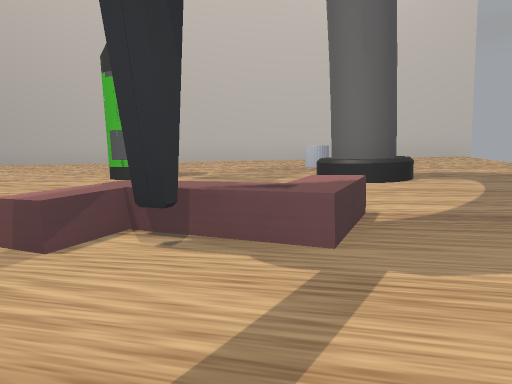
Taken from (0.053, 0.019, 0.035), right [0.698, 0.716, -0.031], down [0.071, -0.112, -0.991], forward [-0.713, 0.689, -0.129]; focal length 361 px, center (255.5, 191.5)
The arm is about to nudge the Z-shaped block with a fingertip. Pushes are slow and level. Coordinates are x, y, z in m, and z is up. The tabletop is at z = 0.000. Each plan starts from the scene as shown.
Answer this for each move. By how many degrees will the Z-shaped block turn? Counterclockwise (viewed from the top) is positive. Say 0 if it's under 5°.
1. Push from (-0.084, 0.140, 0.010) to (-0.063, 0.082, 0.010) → 0
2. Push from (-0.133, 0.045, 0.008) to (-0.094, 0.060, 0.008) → 11
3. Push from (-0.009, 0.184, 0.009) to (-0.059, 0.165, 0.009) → 13
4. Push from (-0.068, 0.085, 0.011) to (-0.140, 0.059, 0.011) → -16
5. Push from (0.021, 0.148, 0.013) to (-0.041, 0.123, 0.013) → 0
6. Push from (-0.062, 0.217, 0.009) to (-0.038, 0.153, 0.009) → -13
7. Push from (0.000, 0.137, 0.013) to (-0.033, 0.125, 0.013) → 0
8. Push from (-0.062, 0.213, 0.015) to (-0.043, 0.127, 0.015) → -19
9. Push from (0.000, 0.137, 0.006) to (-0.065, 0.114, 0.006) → 0
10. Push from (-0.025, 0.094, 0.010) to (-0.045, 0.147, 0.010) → 28
